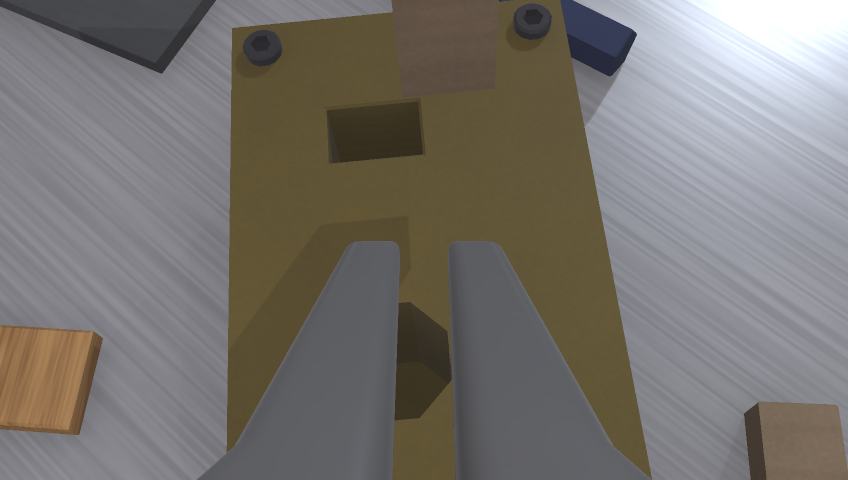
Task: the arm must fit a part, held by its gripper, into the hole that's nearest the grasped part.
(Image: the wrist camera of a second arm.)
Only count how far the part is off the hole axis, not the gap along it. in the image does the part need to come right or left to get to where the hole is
left

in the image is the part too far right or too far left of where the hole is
too far right

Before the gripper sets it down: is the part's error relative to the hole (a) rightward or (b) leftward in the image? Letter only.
a
